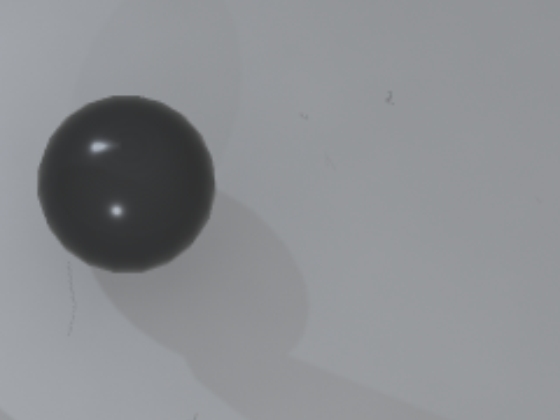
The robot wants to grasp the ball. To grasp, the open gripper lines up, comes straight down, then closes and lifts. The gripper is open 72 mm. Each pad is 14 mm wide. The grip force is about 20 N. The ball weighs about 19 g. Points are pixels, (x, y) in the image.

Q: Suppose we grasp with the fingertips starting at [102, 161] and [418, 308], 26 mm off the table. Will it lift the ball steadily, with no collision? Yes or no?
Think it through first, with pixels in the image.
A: Way in: a finger hits the ball at [101, 137].
Answer: No
